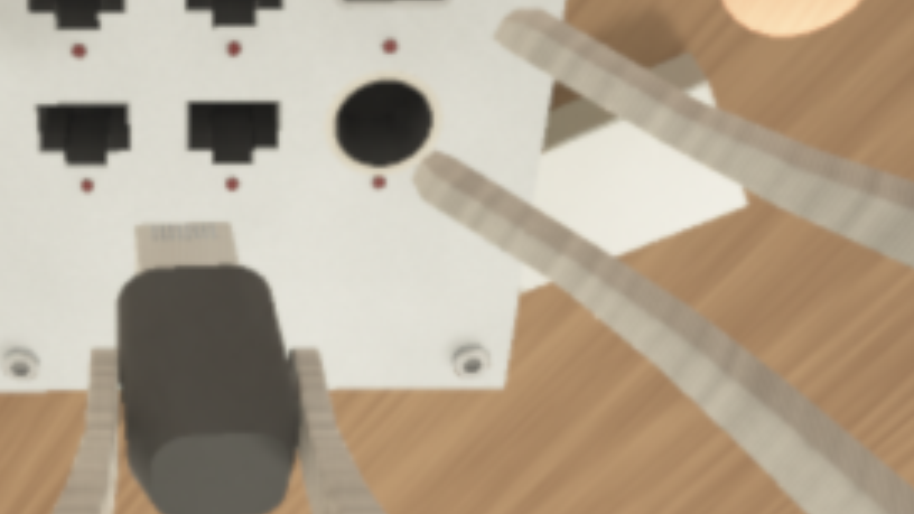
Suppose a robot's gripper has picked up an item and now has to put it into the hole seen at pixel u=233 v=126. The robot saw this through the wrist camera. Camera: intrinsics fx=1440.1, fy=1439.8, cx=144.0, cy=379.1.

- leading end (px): [181, 244]
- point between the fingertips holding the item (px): [203, 366]
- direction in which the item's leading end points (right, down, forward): [-0.07, -0.62, 0.78]
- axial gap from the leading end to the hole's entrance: 22 mm
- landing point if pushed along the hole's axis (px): [182, 154]
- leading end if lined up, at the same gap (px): [237, 215]
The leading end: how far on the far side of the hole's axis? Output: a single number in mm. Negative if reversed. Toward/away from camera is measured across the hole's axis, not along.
4
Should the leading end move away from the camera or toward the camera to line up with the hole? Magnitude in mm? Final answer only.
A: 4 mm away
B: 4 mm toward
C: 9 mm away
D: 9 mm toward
B
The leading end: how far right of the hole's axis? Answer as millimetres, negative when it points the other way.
-7
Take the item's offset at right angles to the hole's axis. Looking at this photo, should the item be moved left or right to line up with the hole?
It should be moved right.
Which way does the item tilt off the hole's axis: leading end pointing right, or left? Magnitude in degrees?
left, 6°
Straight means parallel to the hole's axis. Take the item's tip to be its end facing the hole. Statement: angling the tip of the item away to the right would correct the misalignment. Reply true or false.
true
